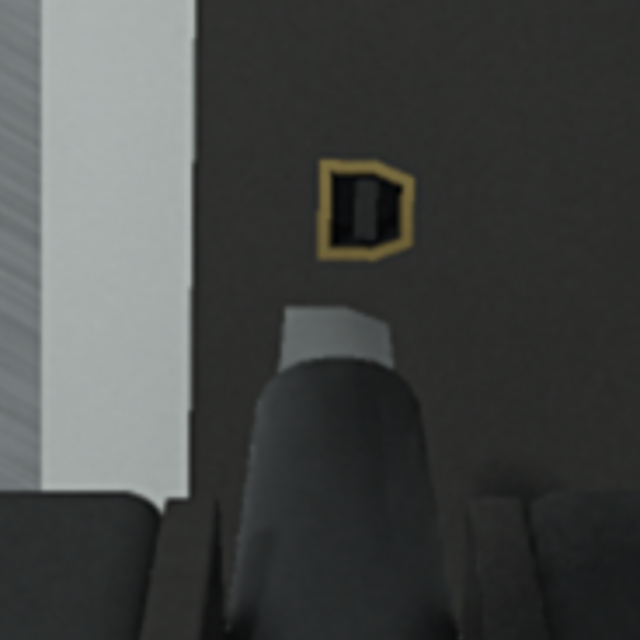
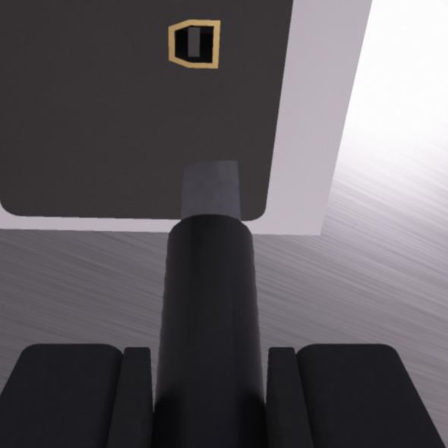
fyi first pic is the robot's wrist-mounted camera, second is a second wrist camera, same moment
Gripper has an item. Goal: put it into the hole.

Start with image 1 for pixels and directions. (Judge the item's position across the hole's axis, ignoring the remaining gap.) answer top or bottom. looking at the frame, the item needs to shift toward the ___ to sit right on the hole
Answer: top
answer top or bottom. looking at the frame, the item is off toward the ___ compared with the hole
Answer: bottom
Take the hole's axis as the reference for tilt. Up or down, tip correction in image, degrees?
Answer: Down 3°
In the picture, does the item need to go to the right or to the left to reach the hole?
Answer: It needs to go to the right.
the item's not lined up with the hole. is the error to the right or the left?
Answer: to the left
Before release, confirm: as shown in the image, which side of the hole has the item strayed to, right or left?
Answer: Left
